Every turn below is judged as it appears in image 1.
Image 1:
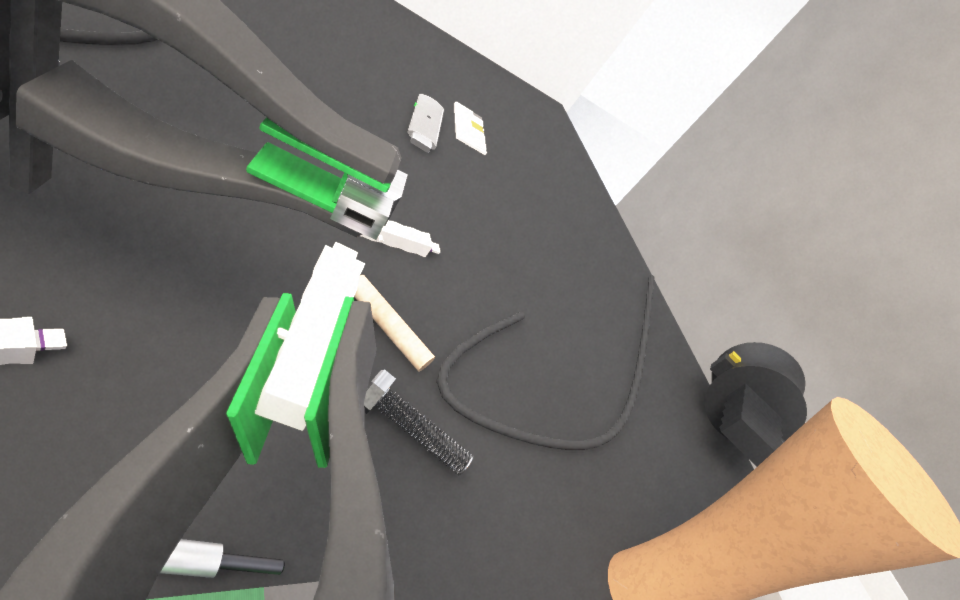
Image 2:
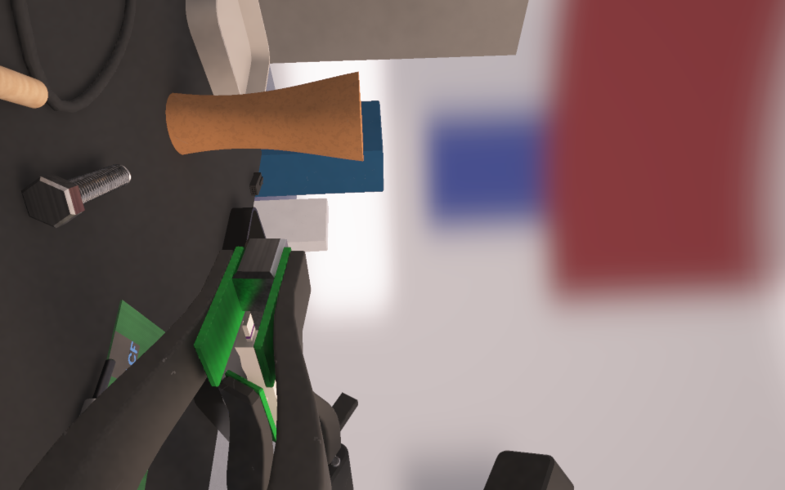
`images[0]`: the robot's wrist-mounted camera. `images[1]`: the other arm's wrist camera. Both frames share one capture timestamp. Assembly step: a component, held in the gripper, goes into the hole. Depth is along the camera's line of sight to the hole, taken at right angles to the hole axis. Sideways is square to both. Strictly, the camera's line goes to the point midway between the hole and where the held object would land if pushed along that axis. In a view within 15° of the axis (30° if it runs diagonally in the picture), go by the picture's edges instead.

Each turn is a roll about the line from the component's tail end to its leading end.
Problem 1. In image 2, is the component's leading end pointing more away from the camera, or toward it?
Toward
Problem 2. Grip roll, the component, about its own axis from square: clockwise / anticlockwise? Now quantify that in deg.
Clockwise, 29 degrees
